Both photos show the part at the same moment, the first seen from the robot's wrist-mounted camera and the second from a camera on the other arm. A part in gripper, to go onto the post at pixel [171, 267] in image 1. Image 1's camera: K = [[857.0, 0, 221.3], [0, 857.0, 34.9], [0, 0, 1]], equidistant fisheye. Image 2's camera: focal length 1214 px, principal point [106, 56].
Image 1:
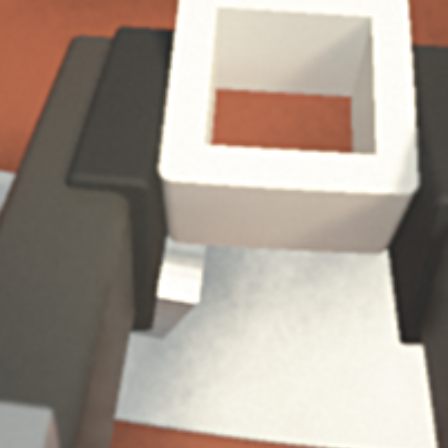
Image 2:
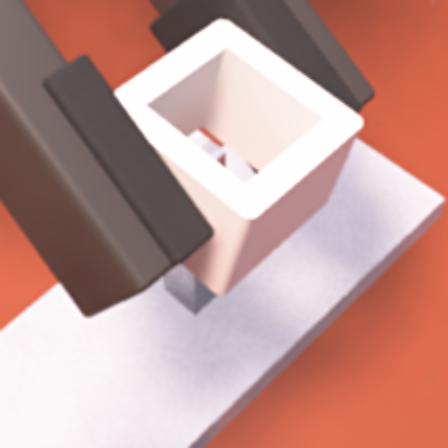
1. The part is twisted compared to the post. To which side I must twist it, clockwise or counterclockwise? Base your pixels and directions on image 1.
Clockwise
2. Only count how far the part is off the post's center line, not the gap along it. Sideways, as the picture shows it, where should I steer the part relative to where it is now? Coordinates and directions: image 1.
Further left
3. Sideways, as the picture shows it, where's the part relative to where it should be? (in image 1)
Too far right
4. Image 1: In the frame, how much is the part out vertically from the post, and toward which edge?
12 mm, toward the top edge
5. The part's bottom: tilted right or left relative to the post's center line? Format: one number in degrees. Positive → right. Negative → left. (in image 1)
9
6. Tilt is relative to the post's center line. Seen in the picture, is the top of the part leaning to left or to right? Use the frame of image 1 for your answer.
left
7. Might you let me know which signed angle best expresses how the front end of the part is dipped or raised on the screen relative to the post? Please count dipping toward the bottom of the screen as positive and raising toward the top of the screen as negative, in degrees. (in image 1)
+8°
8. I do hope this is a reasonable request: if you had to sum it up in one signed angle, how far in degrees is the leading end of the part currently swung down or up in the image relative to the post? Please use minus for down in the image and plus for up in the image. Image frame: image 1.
-8°
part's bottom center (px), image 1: [281, 153]
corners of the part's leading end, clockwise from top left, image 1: [187, 59], [381, 71], [386, 255], [167, 243]
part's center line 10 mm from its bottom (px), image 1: [287, 113]
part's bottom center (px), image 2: [209, 191]
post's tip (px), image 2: [190, 152]
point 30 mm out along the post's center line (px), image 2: [187, 24]
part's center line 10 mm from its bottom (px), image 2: [223, 147]
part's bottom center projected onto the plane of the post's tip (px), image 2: [209, 240]
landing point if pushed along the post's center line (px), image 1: [260, 182]
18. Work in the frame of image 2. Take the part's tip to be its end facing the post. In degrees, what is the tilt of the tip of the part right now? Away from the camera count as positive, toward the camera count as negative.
-3°
